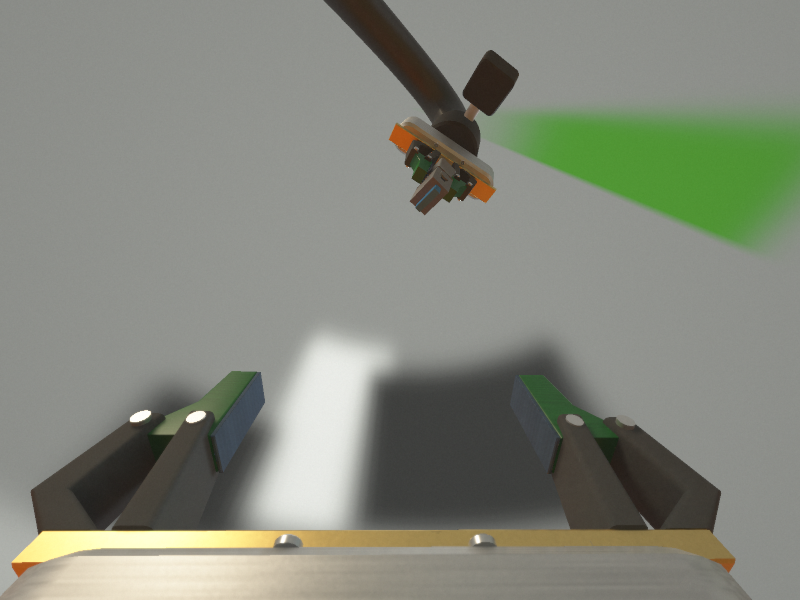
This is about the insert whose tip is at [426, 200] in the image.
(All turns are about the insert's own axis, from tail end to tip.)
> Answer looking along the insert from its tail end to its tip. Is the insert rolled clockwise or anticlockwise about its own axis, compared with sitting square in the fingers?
Anticlockwise
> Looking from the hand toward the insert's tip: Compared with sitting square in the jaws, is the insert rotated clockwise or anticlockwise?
Anticlockwise
